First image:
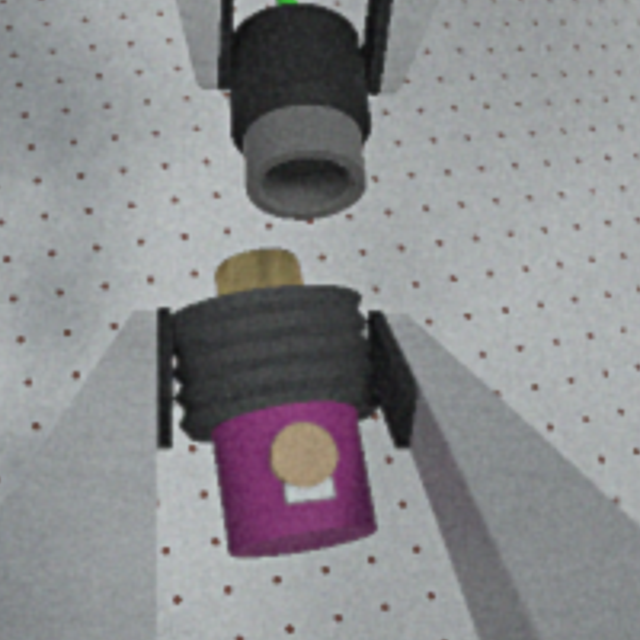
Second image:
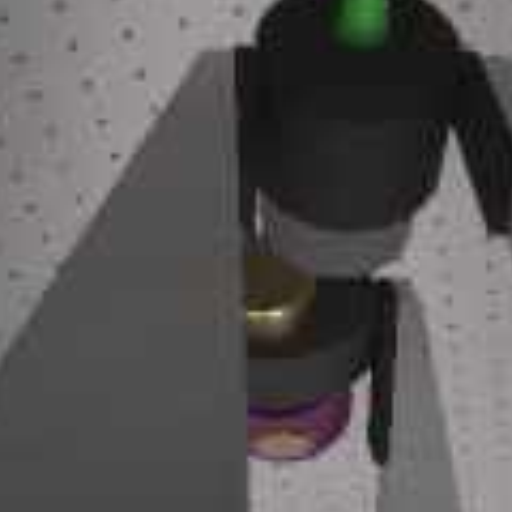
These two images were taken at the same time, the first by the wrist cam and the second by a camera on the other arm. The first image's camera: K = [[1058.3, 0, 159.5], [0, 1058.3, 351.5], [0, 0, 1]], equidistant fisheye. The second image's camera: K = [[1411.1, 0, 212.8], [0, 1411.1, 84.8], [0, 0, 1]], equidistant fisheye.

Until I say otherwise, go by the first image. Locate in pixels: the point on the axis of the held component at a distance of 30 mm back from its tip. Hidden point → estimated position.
x=300, y=526
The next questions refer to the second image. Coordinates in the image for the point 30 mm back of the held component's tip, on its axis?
x=285, y=395
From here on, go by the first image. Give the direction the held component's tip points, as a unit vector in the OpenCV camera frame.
[-0.13, -0.94, 0.32]
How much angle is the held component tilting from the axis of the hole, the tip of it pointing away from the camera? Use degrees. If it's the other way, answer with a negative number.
-8
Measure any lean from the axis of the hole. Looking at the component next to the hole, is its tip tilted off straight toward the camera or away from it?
Its tip is tilted off toward the camera.
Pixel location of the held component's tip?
x=256, y=265
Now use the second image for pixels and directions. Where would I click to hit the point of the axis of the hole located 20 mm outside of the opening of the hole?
x=319, y=335
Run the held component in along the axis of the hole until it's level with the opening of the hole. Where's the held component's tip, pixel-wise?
x=269, y=206
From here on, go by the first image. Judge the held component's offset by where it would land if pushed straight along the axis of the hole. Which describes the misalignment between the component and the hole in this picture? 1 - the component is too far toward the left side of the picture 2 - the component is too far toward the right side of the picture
1
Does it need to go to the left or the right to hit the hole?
right
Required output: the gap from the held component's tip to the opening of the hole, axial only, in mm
10 mm
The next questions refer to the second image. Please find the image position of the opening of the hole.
x=336, y=215
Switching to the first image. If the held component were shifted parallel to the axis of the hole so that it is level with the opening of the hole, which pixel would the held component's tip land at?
x=252, y=190
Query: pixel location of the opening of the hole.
x=306, y=186
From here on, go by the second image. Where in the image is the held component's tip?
x=263, y=272
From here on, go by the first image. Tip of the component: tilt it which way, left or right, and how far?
7° to the right
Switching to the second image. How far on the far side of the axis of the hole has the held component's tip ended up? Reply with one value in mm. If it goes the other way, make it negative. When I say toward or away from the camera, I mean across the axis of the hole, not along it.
0
